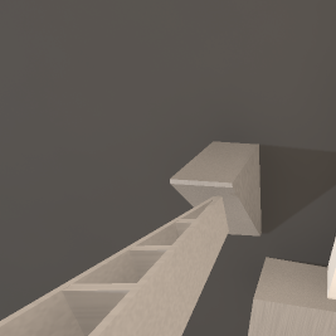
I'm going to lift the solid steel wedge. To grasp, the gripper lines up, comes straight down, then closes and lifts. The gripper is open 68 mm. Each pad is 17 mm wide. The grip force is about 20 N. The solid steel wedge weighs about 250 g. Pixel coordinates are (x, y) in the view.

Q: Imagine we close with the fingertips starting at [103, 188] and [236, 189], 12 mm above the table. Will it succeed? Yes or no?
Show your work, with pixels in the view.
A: Way in: a finger hits the solid steel wedge at [224, 199].
Answer: No
